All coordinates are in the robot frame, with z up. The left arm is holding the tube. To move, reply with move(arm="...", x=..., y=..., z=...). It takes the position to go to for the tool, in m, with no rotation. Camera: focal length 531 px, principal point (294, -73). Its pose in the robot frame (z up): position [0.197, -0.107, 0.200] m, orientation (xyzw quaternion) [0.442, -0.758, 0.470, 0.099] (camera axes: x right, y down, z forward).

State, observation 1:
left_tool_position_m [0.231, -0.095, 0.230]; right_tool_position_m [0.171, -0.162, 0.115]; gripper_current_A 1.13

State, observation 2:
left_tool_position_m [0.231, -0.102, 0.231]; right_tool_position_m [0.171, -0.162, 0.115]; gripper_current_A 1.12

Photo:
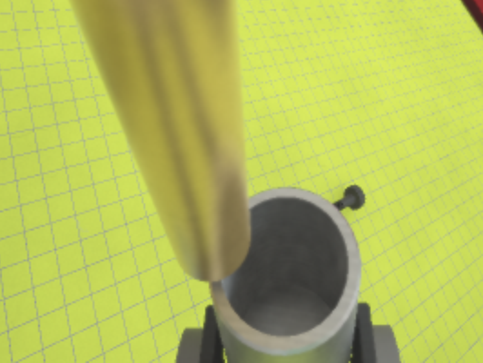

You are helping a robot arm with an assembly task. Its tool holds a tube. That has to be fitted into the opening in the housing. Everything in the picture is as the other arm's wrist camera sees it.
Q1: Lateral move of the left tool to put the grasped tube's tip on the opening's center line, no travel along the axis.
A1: move(arm="left", x=0.224, y=-0.106, z=0.237)
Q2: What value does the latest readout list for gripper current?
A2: 1.12 A
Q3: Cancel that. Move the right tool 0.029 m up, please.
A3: move(arm="right", x=0.171, y=-0.162, z=0.144)
